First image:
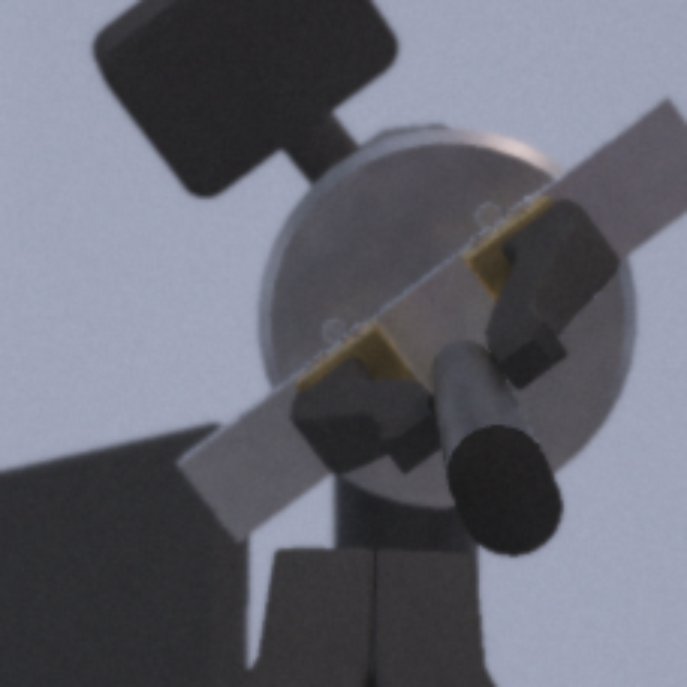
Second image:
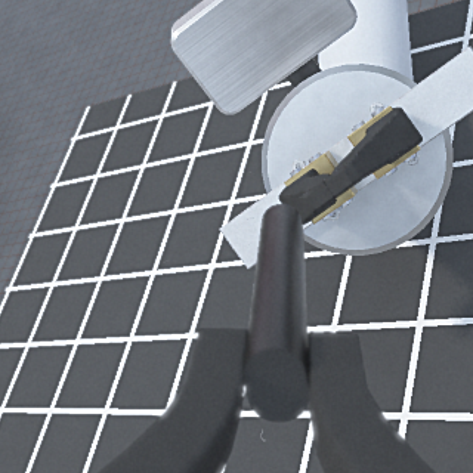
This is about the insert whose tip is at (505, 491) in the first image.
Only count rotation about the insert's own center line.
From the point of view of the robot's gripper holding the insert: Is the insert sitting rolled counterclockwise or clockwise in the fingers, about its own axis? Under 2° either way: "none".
Counterclockwise

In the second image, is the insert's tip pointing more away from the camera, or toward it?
Away

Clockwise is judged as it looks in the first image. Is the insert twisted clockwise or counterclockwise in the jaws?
Clockwise
